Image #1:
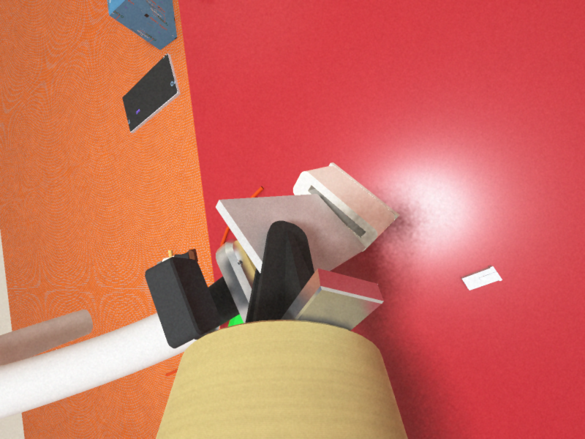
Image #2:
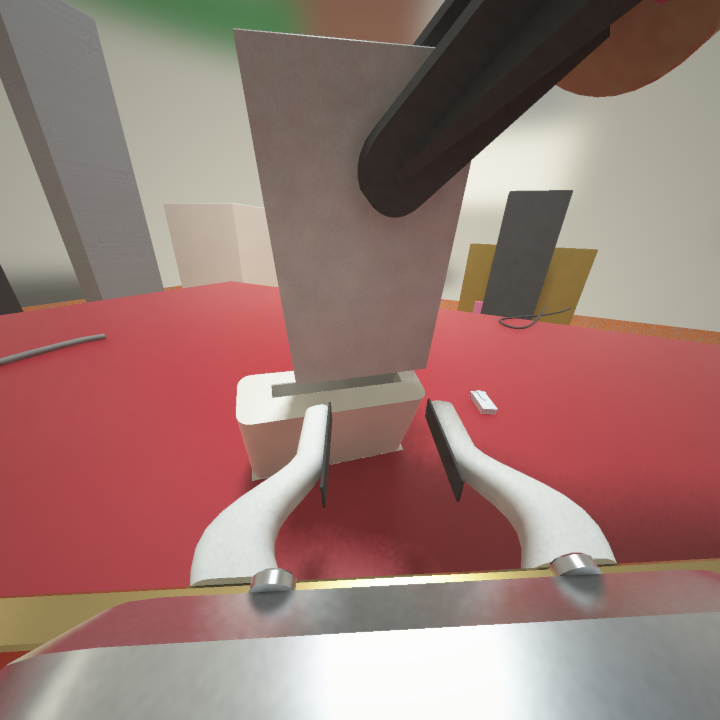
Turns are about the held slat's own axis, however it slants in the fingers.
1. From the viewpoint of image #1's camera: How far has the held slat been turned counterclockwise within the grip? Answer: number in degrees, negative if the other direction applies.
-7
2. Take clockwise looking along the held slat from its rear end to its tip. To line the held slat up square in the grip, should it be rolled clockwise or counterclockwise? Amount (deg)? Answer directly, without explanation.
Counterclockwise, 7°
